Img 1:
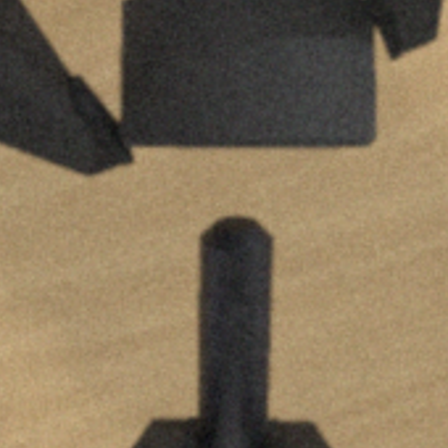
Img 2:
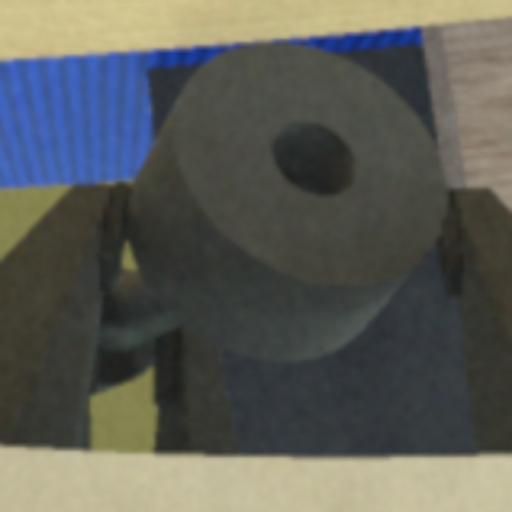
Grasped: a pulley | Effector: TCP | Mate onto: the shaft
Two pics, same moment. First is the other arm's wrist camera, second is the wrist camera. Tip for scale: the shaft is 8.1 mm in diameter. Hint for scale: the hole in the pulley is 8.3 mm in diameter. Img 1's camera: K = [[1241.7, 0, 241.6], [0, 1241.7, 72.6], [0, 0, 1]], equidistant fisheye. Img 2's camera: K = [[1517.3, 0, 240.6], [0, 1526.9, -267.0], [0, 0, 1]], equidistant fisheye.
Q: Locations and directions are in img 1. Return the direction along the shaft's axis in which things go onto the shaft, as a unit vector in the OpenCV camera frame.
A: [-0.02, 0.97, 0.25]
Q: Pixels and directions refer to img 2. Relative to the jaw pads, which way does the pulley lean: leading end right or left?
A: Left
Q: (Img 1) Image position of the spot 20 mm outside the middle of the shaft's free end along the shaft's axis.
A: [240, 39]
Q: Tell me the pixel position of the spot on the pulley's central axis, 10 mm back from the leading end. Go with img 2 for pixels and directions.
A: [293, 189]
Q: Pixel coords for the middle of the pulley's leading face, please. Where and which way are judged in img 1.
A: [248, 147]
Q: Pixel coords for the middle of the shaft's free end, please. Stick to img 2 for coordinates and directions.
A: [213, 266]
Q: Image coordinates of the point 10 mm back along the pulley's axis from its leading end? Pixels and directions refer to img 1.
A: [248, 52]
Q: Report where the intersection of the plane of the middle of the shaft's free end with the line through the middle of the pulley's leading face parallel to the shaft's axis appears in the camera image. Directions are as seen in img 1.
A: [246, 221]
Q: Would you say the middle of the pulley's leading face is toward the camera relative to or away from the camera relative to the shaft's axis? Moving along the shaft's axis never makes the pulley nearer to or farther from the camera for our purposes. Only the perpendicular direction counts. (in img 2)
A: Away
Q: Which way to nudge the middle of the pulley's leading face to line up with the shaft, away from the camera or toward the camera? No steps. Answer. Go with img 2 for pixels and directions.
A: Toward
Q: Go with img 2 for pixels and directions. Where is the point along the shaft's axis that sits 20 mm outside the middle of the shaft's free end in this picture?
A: [293, 222]
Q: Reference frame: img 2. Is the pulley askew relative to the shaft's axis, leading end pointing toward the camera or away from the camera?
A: Toward
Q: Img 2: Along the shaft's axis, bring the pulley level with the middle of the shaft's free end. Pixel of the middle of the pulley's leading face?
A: [223, 261]
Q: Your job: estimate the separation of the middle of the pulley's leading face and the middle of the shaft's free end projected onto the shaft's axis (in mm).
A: 8.2 mm
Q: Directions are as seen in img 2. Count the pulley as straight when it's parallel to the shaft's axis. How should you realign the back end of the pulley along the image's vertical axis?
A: Tilt it down
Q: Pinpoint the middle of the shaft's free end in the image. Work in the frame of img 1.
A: [236, 223]
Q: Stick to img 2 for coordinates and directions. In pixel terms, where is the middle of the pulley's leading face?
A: [254, 244]
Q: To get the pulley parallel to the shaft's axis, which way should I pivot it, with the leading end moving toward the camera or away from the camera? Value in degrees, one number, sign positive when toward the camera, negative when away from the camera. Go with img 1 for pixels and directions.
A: -19
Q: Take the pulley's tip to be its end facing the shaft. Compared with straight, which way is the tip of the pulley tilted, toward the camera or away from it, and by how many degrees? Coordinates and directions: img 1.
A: Toward the camera, 19°
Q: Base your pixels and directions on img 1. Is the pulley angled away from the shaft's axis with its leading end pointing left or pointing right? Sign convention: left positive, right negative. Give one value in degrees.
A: -1
